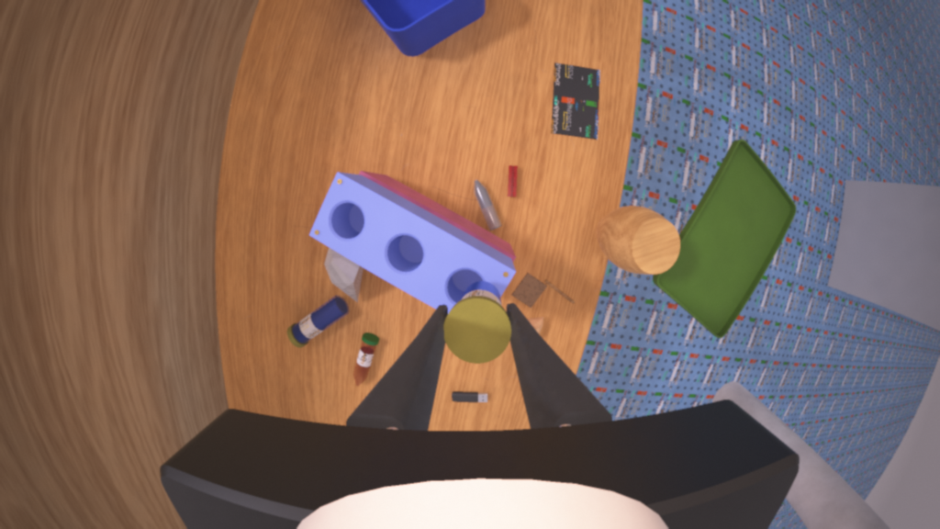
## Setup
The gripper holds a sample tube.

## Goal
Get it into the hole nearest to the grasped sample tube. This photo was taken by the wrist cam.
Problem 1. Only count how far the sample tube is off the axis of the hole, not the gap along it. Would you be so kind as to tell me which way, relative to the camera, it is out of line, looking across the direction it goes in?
Away from the camera
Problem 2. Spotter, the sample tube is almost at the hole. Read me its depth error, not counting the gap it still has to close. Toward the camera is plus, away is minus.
-3.2 mm
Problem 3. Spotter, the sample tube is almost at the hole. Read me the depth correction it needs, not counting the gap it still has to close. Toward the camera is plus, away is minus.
+3.2 mm
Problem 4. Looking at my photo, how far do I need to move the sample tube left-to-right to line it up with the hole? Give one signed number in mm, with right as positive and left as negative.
-12.9 mm
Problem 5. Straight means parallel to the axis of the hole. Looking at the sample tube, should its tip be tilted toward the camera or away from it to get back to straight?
toward
